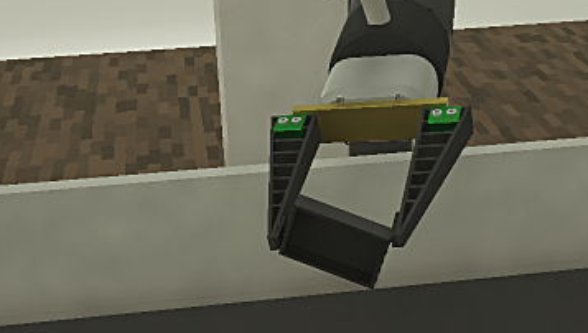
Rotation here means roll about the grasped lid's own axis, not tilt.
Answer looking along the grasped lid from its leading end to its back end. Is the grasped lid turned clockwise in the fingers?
Yes
